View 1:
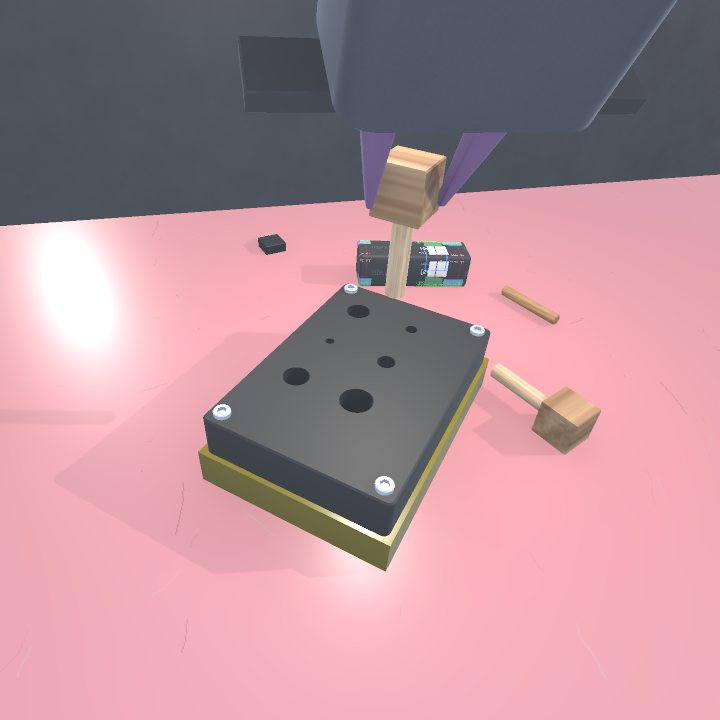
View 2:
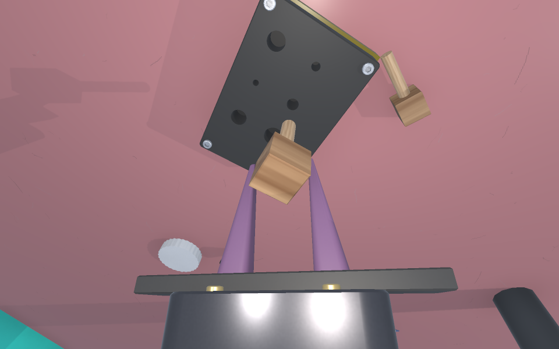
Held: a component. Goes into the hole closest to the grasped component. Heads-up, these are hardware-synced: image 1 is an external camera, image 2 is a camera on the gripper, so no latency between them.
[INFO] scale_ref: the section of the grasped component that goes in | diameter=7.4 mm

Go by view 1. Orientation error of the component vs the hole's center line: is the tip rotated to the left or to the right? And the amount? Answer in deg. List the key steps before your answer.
Tip at (394, 293)
30 mm back along its center line: (403, 216)
If it were straight, that would be at (404, 216)
The difference has a component of 0.5 px to the left
At about 3.01 px/mm, that's 0.5 / 3.01 = 0.2 mm
Its rear end leans asin(0.2 / 30) = 0° that way
So: 0 degrees
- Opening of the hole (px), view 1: (386, 361)
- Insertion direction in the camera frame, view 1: [-0.07, 0.77, 0.63]
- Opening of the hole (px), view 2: (292, 104)
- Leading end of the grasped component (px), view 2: (288, 126)
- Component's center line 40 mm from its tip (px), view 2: (281, 167)
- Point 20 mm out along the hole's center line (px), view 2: (290, 116)
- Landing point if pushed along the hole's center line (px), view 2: (292, 104)
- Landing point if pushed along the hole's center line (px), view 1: (386, 361)
